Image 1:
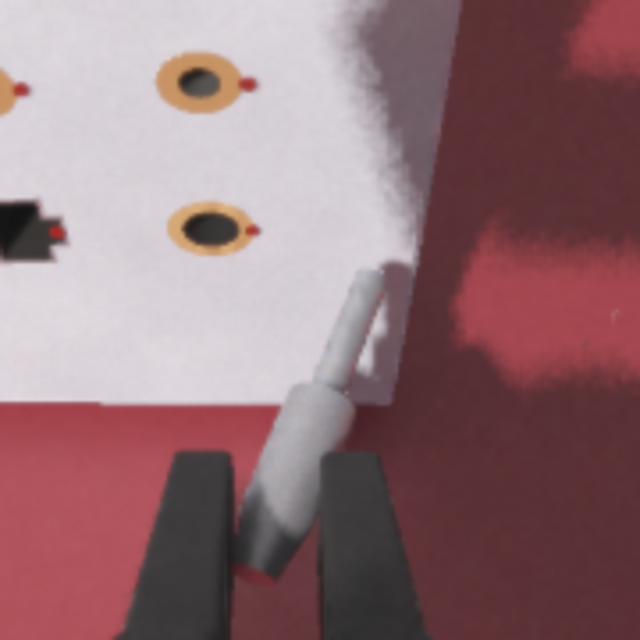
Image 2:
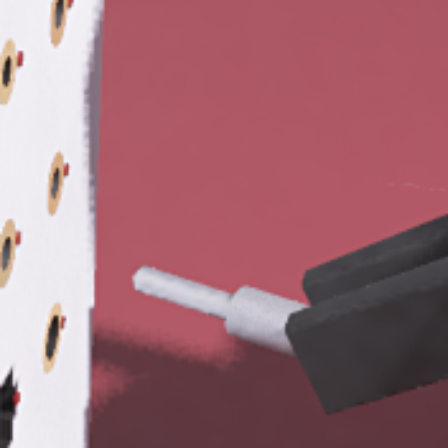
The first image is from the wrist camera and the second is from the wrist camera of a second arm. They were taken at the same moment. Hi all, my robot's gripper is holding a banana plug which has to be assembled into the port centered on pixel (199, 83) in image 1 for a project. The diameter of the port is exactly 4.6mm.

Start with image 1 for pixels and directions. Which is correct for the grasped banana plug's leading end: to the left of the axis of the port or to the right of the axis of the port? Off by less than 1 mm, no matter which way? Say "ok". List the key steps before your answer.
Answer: Tip at [373, 275], port at [199, 83]
Gap along the axis ≈ 8.4 mm
Pushed straight in, it lands at [370, 219]
Its miss has a component of 169.5 px right
Scale that way ≈ 8.98 px/mm
Offset = 169.5 / 8.98 = 18.9 mm
So: Right

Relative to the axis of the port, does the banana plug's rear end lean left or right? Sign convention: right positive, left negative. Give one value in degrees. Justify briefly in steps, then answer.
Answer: Tip at [373, 275]
30 mm back along its center line: [283, 499]
If it were straight, that would be at [384, 514]
The difference has a component of 100.8 px left
At about 9.78 px/mm, that's 100.8 / 9.78 = 10.3 mm
Its rear end leans asin(10.3 / 30) = 20° that way, so its tip points right
So: -20

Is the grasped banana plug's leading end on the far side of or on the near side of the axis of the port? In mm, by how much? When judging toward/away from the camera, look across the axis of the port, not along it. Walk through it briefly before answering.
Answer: Image 1: tip at [373, 275], port at [199, 83]
Image 2: tip at [138, 277], port at [55, 183]
Let g be the gap along the axis, d the offset away from image 1's camera, and s the offset to the right in image 1
s ≈ 18.9 mm
In image 1 it looks 20.5 mm out along the axis: 0.69 g + 0.72 d - 0.09 s = 20.5
In image 2 it looks 14.5 mm out along the axis: 0.97 g + 0.1 d + 0.22 s = 14.5
Solving: g = 8.3 mm, d = 22.9 mm
So: Far side, 22.9 mm
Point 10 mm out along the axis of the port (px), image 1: [194, 152]
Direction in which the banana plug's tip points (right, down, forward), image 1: [0.36, -0.83, 0.43]
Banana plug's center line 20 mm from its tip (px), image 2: [250, 314]
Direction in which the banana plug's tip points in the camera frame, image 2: [-0.78, -0.33, 0.52]
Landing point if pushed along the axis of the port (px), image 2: [85, 270]

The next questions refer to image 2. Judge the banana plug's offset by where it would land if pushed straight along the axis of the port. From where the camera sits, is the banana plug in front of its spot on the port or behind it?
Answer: behind

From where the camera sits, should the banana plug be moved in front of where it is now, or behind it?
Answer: in front
